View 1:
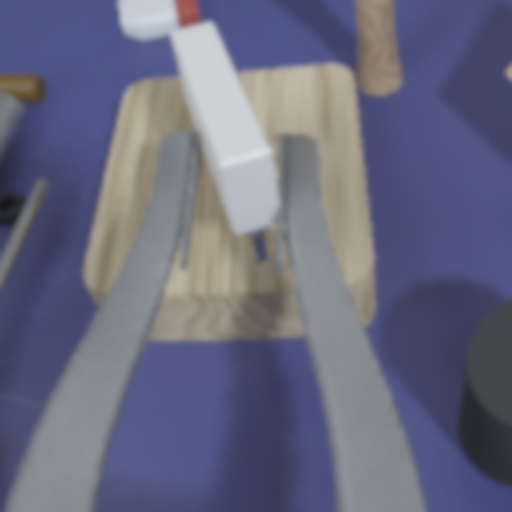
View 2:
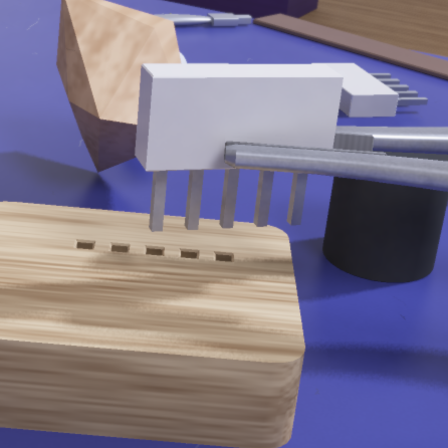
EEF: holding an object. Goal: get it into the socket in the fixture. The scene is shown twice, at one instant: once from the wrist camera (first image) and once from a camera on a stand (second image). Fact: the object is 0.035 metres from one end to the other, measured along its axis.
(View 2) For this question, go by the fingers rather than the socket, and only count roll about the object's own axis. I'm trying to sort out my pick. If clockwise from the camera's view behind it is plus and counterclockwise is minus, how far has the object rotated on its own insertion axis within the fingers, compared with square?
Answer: -18°
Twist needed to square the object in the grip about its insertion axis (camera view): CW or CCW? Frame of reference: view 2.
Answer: CW
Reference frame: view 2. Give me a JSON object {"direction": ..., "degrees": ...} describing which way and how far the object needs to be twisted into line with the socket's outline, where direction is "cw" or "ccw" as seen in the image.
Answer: {"direction": "cw", "degrees": 18}
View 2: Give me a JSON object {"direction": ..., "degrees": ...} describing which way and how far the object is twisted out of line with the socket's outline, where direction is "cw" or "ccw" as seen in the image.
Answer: {"direction": "ccw", "degrees": 18}
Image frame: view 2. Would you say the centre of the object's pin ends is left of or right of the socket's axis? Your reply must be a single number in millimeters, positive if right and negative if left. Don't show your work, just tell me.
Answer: 15.5
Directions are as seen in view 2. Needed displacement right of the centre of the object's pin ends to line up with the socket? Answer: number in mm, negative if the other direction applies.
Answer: -15.5
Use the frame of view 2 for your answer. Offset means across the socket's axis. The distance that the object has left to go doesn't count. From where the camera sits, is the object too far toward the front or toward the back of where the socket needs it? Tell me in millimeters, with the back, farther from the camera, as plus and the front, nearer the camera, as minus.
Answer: -7.1 mm
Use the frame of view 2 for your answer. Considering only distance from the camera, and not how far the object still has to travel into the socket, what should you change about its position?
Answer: Move it farther from the camera
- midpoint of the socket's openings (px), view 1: [280, 182]
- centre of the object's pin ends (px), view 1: [239, 203]
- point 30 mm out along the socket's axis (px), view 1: [263, 91]
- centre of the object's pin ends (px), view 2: [226, 226]
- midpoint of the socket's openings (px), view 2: [154, 250]
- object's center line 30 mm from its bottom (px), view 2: [240, 93]
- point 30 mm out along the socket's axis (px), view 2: [164, 126]
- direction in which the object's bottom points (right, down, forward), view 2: [-0.08, 0.91, 0.41]
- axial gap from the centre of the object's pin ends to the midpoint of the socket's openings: 11.1 mm
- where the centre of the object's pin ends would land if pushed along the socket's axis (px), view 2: [220, 271]
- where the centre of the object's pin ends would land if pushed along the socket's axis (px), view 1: [246, 233]
